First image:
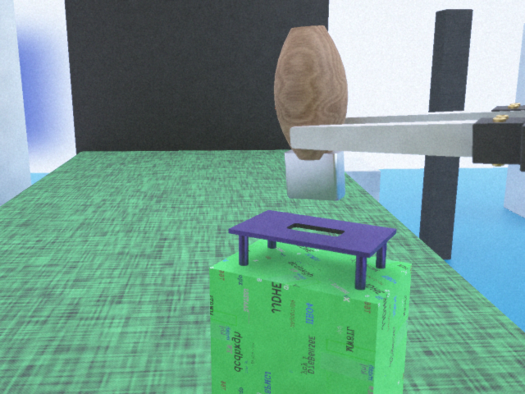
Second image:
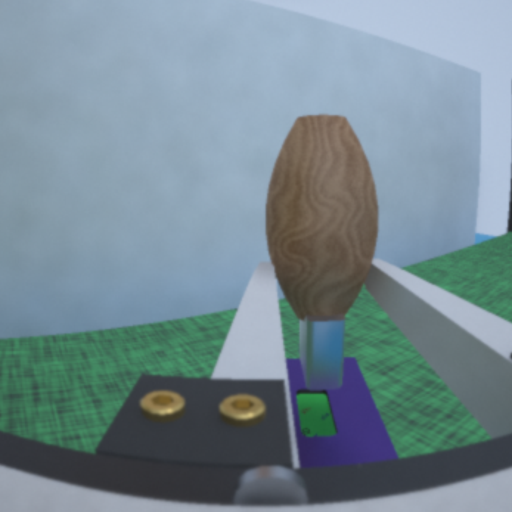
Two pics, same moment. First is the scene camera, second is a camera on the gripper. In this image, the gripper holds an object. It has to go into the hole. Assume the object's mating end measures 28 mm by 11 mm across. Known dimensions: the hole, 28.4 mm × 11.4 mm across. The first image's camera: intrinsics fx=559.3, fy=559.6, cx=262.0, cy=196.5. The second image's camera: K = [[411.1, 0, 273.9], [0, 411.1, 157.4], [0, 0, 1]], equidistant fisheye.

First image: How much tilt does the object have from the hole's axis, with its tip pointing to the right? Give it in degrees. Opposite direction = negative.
4
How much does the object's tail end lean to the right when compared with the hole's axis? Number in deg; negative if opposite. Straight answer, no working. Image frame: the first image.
-4
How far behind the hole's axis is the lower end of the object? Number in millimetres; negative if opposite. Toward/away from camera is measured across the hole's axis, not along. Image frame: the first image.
0.1
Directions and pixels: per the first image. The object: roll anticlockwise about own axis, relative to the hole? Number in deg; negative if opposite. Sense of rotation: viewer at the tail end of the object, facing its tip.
0
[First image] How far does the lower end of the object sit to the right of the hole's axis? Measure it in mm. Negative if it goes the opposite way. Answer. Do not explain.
-0.2
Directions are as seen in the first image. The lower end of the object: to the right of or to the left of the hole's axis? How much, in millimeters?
Left, 0.2 mm
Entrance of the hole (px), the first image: x=315, y=229
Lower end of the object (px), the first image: x=315, y=196
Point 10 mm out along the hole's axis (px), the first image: x=315, y=210
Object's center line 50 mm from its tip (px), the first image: x=310, y=94
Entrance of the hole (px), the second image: x=315, y=410
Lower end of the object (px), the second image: x=318, y=370
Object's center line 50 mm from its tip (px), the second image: x=321, y=219
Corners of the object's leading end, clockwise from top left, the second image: x=299, y=354, x=328, y=353, x=341, y=388, x=306, y=390
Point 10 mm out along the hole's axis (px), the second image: x=317, y=387
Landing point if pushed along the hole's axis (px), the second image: x=315, y=410
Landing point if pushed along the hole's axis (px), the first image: x=315, y=229
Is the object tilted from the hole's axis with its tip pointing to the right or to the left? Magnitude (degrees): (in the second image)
Right, 2°
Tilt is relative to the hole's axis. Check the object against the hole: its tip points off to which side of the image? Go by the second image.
Right
